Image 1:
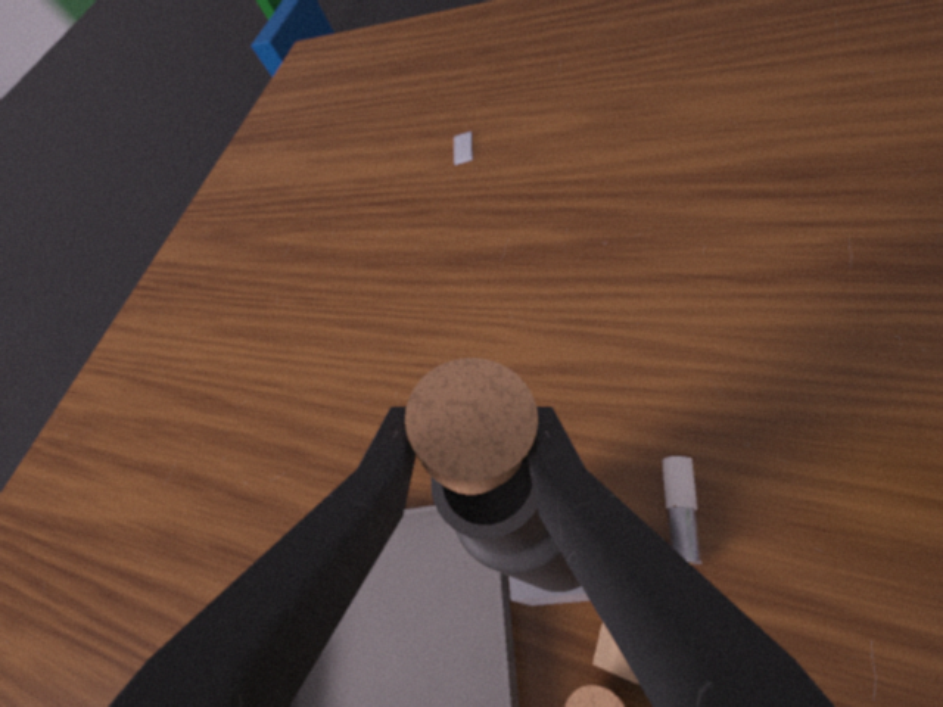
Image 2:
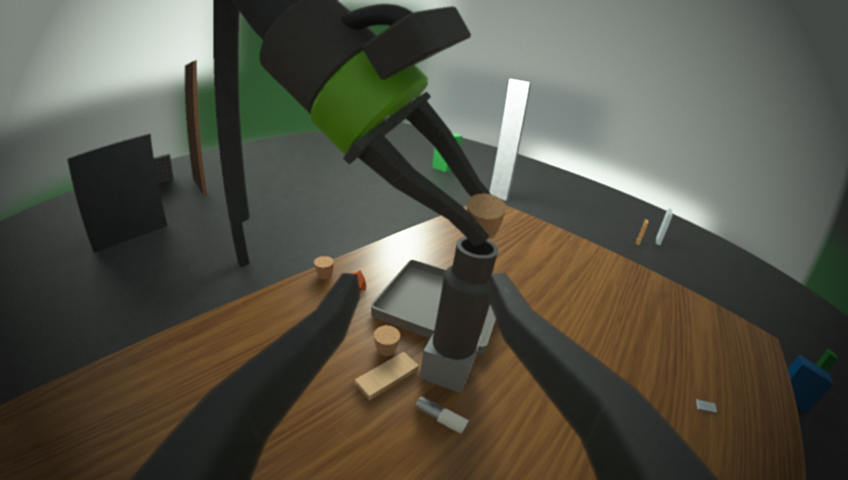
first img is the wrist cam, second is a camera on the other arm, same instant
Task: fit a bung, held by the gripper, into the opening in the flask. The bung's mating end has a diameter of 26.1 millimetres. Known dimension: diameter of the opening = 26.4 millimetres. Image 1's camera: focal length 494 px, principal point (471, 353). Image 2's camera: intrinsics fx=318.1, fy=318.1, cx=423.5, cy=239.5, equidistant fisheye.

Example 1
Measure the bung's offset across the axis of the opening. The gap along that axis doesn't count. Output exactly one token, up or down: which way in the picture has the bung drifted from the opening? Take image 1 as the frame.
up
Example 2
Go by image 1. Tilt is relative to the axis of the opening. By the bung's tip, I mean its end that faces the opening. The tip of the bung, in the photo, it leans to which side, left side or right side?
left
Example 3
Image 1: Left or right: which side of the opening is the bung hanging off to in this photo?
right
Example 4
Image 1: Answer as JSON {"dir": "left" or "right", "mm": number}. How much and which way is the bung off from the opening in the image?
{"dir": "right", "mm": 1}
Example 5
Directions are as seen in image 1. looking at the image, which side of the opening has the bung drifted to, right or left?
right
